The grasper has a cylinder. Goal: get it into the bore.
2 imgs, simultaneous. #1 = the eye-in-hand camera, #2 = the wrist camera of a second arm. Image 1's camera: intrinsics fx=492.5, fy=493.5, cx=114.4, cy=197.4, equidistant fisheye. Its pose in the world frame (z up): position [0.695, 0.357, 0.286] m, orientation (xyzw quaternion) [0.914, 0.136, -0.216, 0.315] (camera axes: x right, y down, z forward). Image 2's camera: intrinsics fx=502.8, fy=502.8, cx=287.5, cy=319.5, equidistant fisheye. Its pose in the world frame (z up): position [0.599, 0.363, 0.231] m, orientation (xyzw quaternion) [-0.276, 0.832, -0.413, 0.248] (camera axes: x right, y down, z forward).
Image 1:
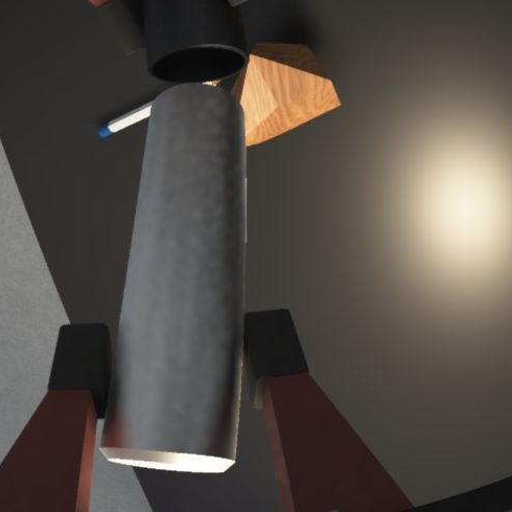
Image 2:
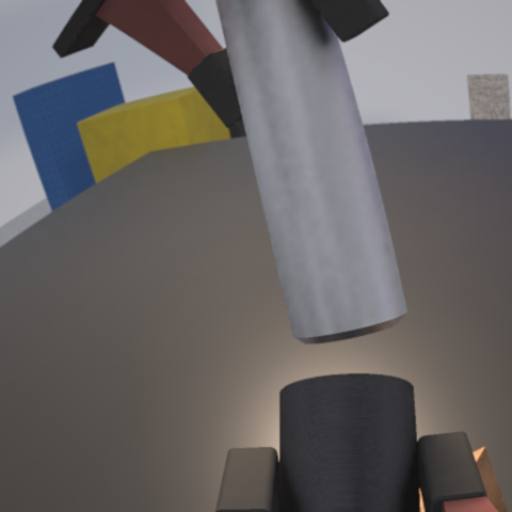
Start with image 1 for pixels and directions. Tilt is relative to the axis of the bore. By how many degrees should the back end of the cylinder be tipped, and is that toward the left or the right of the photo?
6°, toward the right.
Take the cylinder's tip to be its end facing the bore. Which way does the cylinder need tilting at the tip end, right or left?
Left
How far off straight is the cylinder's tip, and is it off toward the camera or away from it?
28°, away from the camera
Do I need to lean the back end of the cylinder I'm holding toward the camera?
No.
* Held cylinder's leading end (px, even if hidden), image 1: (197, 112)
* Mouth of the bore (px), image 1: (199, 66)
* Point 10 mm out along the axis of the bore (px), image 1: (202, 98)
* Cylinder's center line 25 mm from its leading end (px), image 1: (193, 182)
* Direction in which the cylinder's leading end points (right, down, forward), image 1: [0.15, -0.83, 0.55]
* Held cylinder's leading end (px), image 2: (351, 331)
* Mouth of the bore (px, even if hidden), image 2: (346, 391)
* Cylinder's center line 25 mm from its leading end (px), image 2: (328, 227)
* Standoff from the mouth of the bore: 14.2 mm
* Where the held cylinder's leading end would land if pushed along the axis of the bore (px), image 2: (354, 389)
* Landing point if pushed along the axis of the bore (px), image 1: (192, 67)
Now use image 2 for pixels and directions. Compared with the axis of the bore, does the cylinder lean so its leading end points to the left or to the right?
Right
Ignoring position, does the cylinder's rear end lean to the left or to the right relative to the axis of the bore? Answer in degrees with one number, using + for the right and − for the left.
-9
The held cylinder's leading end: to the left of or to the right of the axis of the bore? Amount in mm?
Right, 1.8 mm
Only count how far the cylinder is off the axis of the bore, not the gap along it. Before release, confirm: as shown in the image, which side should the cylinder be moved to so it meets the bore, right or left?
Left
